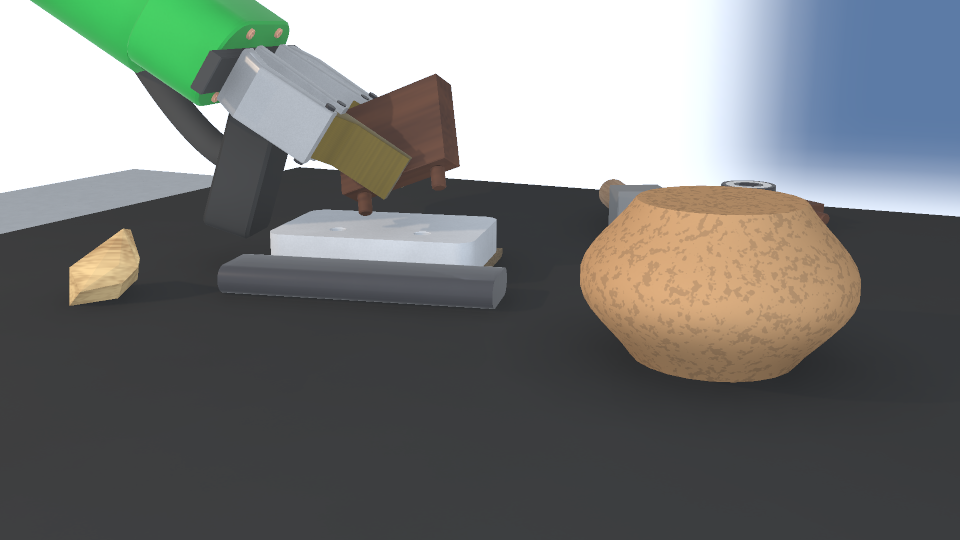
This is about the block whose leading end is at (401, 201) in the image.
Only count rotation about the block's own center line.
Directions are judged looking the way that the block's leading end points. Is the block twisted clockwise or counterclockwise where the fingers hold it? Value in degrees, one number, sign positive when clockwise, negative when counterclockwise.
15.4
